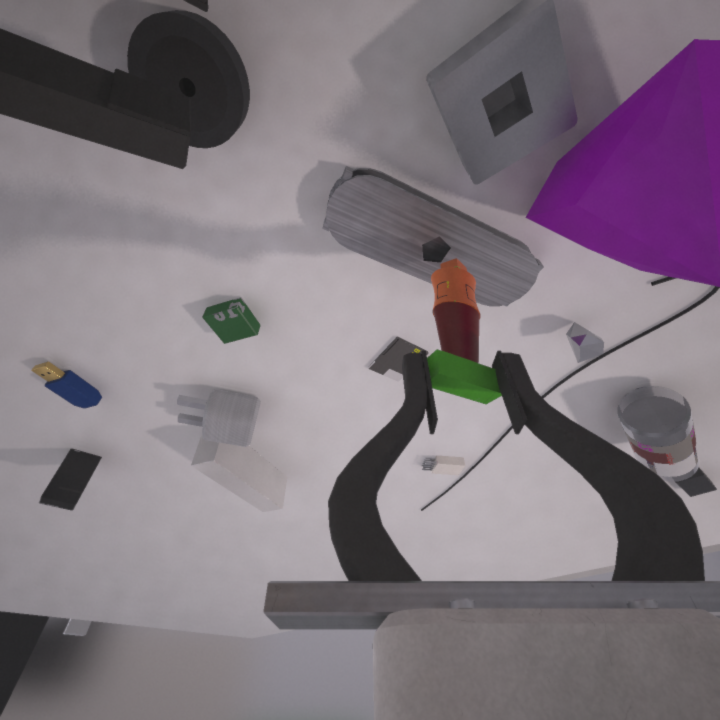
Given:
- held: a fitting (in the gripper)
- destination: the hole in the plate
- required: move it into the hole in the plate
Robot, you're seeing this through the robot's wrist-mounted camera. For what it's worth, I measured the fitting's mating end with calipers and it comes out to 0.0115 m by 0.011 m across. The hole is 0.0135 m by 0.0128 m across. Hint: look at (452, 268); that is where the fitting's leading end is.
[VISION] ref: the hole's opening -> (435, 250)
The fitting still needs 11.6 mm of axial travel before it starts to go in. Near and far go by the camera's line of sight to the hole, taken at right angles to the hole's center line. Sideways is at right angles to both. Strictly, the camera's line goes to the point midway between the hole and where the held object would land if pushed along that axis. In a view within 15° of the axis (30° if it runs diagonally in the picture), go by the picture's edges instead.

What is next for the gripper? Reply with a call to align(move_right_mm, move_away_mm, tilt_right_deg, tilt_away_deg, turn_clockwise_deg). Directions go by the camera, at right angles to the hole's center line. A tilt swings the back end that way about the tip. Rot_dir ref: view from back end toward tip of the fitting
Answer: align(-4.7, -4.2, 8, -8, 0)
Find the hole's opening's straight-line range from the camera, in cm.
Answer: 17.7 cm
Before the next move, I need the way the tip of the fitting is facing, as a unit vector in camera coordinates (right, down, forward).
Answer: [0.07, -0.83, 0.55]
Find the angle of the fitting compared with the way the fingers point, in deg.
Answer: 11 deg
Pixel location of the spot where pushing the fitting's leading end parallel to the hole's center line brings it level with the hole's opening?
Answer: (447, 254)
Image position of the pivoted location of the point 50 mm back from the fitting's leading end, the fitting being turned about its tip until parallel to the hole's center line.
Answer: (477, 347)
